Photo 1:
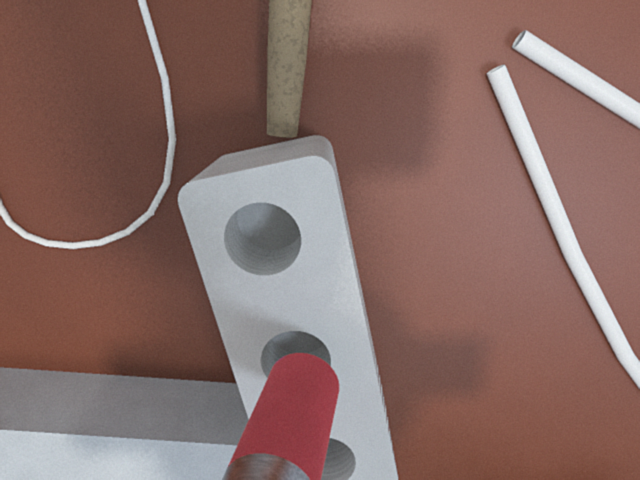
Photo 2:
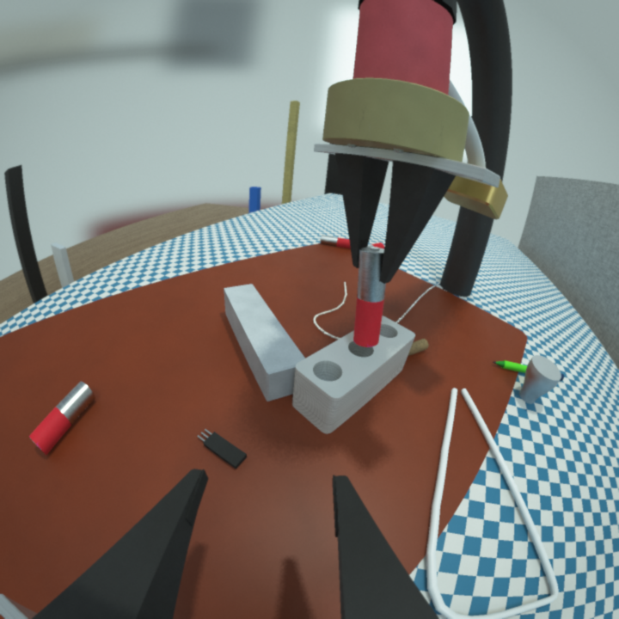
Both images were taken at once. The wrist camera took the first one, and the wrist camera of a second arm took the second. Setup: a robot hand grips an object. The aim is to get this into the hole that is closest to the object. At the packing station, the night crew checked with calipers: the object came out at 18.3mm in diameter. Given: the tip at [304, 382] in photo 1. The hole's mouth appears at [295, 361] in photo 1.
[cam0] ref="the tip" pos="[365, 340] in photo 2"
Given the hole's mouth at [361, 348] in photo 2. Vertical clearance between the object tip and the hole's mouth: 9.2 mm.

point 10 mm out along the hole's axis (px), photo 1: [293, 384]
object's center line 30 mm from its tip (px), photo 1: [273, 476]
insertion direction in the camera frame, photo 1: [0.01, -0.33, 0.94]
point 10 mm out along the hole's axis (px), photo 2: [363, 337]
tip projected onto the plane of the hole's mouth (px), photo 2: [363, 350]
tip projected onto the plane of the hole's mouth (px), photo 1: [305, 362]

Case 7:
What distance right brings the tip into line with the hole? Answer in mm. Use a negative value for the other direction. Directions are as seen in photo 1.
-2.8

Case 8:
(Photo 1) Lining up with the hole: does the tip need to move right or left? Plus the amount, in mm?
left, 2.8 mm

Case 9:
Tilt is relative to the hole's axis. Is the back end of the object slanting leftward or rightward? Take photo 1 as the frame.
It slants leftward.

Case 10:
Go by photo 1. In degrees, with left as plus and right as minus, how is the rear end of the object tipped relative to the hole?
+9.0°

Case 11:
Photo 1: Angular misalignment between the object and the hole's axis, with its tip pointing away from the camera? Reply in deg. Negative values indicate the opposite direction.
-1.2

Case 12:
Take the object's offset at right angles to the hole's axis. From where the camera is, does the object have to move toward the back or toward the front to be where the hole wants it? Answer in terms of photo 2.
back

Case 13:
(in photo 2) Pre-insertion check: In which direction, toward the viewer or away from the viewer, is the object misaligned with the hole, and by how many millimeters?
Toward the viewer, 1.9 mm

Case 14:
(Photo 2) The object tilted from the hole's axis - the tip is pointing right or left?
right

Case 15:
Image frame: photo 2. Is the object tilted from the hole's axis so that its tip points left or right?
right
